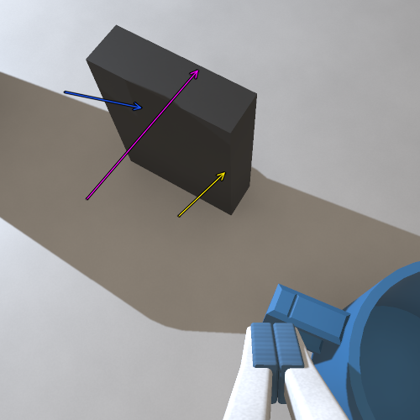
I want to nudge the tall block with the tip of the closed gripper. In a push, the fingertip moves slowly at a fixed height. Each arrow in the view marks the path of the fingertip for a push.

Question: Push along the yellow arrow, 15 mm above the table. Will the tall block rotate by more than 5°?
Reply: Yes
